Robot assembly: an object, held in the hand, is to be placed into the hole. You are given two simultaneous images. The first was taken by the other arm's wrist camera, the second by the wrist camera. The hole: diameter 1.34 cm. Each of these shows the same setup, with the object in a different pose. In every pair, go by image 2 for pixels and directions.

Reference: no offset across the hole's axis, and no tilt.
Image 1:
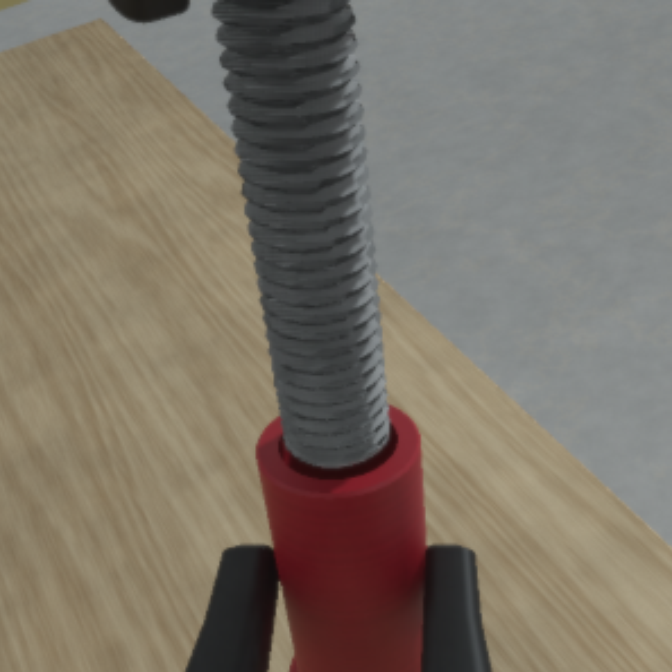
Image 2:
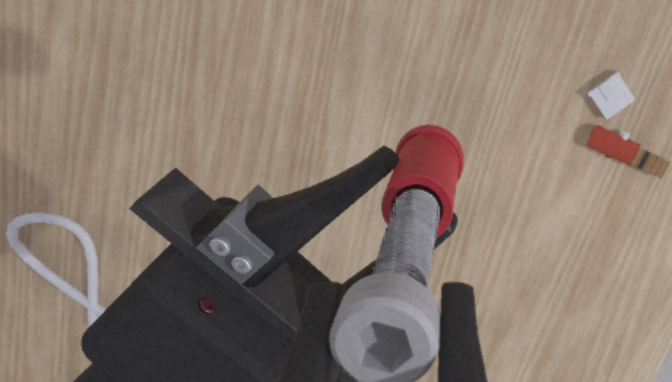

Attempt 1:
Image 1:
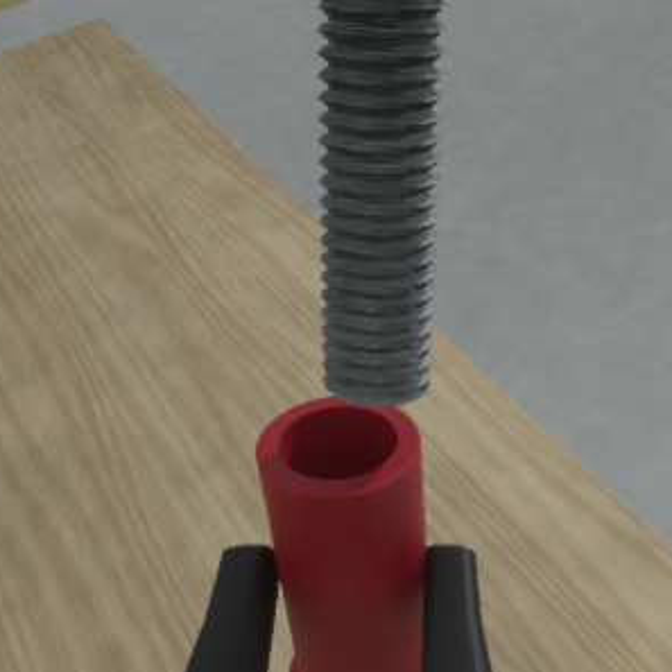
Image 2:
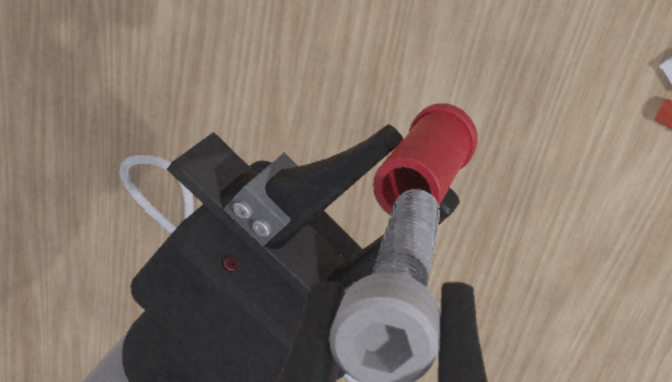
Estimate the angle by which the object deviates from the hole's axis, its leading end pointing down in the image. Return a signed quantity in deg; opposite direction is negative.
3.8
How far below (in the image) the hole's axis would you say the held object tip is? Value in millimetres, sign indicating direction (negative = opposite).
2.2
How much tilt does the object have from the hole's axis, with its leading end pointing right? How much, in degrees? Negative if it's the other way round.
-10.4
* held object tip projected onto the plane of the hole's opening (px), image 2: [423, 200]
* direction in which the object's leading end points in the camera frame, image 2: [-0.01, -0.45, 0.89]

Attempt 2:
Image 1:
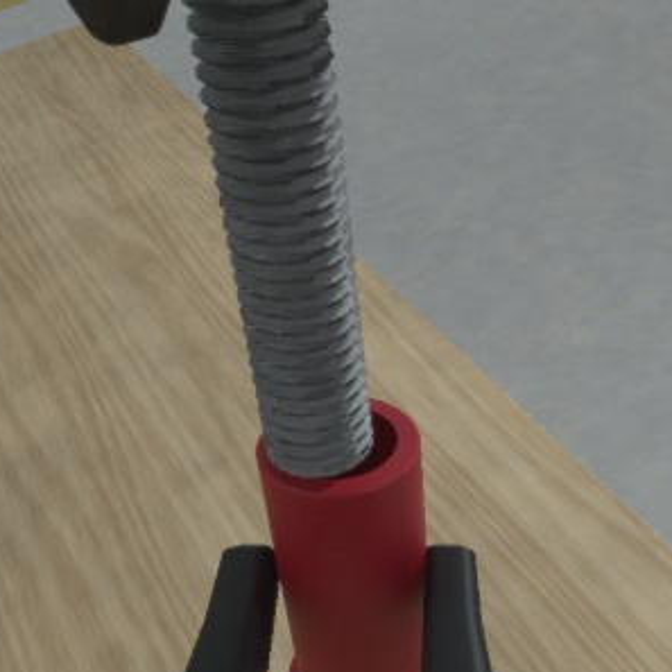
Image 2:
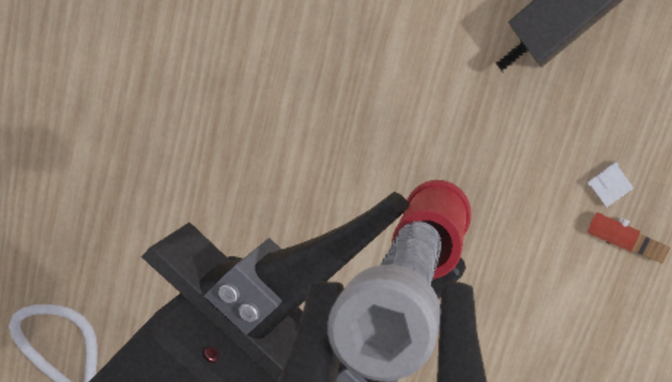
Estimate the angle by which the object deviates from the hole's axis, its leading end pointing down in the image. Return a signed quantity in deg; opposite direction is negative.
-0.1
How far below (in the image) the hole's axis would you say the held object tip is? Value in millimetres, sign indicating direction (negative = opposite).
-0.7
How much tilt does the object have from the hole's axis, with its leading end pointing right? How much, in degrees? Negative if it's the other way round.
0.3
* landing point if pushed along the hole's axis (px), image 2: [418, 242]
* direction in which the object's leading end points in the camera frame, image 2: [-0.01, -0.28, 0.96]

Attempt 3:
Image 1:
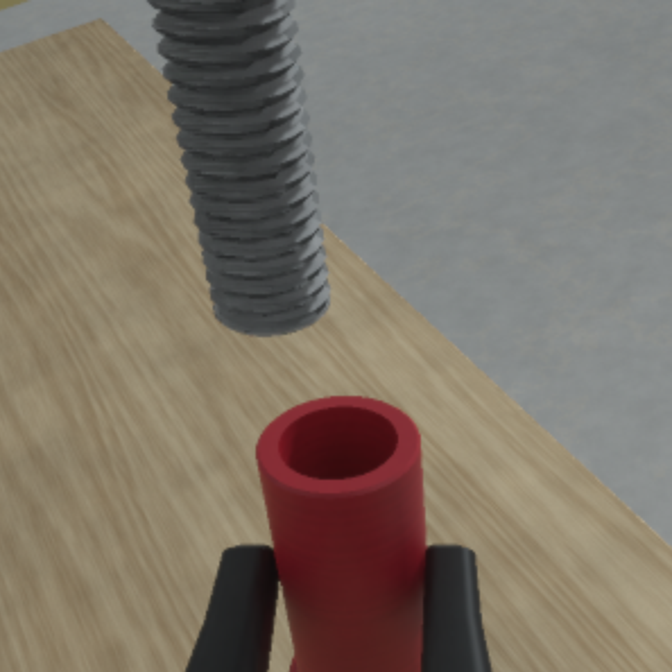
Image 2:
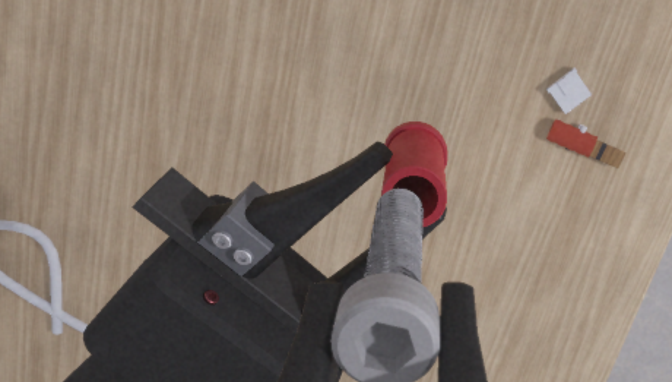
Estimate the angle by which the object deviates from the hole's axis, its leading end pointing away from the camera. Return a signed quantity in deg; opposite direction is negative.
-0.2
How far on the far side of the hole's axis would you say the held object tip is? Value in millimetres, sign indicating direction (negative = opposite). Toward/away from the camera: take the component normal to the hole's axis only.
-3.2
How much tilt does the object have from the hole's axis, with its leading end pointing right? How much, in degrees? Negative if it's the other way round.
0.5
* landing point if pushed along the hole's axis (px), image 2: [401, 186]
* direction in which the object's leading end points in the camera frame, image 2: [-0.09, -0.46, 0.89]
